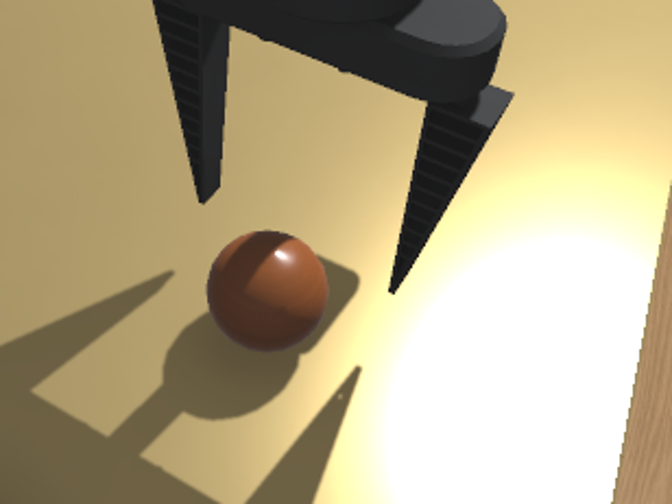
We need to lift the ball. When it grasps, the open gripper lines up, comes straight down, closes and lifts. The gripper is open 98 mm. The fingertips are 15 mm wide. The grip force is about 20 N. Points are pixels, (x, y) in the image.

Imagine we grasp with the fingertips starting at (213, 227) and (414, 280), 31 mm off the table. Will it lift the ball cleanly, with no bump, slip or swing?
No
